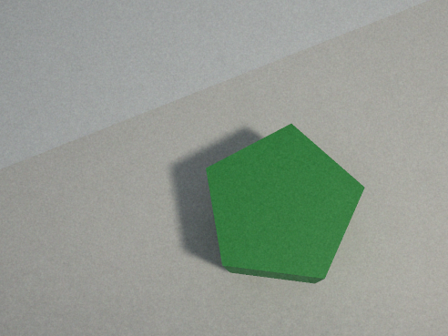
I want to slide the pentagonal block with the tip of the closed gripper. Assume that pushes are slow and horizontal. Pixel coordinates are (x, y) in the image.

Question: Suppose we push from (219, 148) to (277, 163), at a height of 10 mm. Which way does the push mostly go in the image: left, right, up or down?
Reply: right

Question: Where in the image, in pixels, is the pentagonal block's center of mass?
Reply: (280, 212)

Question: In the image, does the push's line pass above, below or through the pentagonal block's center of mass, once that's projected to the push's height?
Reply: Above it

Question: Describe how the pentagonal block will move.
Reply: It slides, and turns clockwise by about 20° (seen from above).
